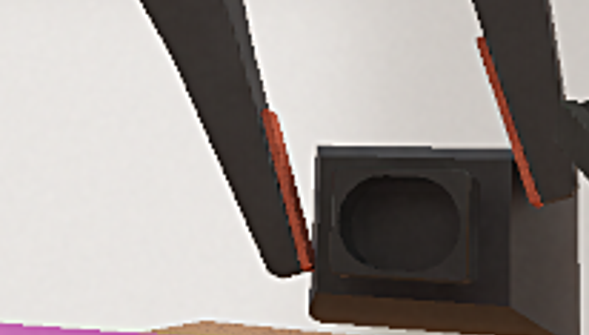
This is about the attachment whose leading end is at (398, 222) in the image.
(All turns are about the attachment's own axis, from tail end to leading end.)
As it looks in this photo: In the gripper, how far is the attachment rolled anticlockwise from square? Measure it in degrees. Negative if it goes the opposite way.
-18
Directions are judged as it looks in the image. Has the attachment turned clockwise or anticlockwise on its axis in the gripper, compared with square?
Clockwise
